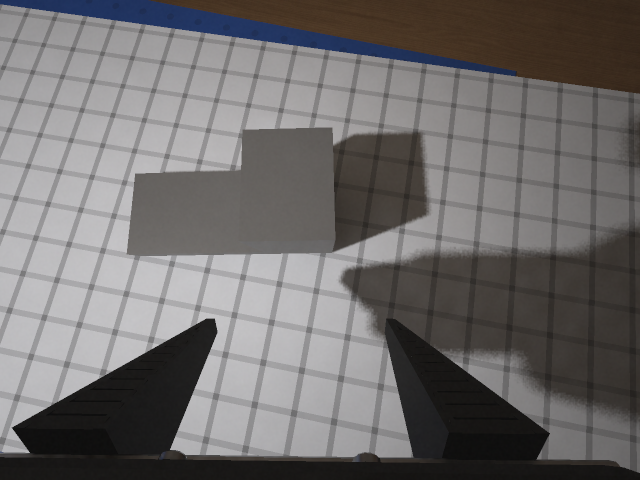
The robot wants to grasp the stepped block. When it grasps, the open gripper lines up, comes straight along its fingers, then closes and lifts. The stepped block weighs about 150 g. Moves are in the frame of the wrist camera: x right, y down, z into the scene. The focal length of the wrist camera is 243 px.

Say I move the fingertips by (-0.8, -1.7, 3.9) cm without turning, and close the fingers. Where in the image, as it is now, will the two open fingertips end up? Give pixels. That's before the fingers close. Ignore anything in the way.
(230, 270) and (351, 269)

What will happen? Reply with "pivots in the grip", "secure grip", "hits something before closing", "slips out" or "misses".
misses
